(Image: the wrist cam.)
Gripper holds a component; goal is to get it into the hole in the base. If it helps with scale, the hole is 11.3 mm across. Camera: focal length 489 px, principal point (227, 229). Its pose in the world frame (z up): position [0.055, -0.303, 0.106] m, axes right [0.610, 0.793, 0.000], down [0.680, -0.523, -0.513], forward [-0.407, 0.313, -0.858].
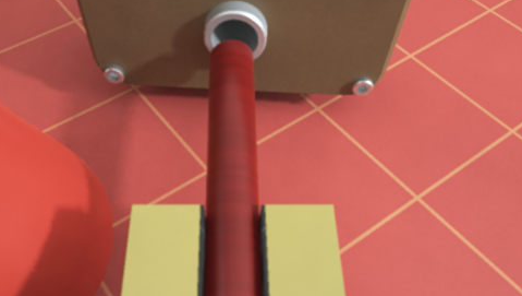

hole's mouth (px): (234, 40)
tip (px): (231, 58)
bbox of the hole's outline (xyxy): [211, 19, 258, 59]
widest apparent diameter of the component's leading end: 44 px
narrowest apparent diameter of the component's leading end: 36 px
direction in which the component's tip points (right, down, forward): [0.00, -0.86, 0.51]
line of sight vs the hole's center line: 38 deg

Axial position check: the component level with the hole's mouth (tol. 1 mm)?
no
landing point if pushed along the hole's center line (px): (232, 49)

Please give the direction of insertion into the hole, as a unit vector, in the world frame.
[-0.75, 0.66, 0.00]

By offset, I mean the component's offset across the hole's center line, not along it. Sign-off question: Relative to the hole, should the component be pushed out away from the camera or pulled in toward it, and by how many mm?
In toward the camera, 2.7 mm

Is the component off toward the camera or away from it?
away

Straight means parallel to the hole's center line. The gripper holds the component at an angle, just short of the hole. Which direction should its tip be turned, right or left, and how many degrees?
Right, 4 degrees

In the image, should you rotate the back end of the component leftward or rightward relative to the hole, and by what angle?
Leftward, 4°

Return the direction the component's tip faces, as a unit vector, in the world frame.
[-0.79, 0.61, 0.00]

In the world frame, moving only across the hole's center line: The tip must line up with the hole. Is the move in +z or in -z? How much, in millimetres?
+z, 2.7 mm
